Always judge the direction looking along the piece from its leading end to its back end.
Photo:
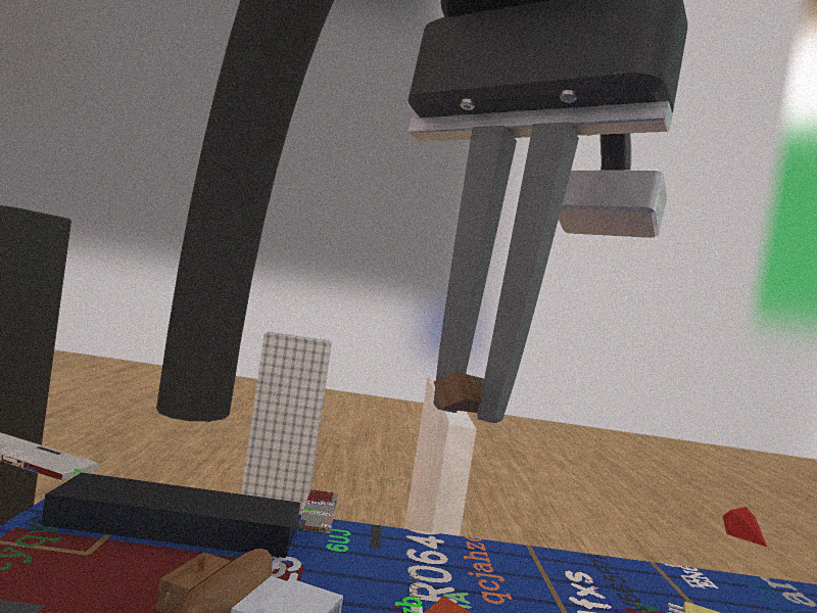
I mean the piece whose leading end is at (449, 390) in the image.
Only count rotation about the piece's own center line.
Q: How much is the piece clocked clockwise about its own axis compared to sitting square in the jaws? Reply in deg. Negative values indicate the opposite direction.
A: -31
